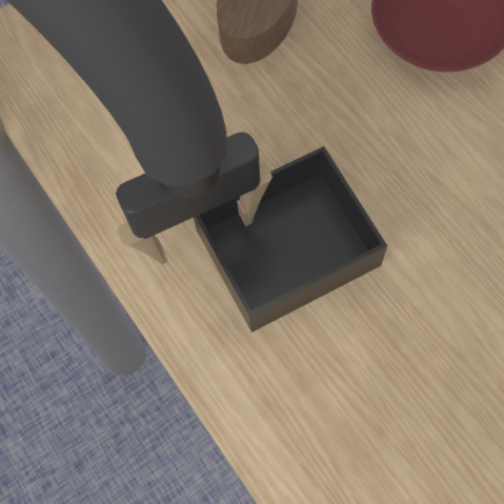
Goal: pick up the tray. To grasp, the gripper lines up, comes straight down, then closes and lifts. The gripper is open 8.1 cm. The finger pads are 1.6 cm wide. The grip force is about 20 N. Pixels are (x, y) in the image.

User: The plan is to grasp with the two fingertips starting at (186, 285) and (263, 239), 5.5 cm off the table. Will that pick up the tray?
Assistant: No.
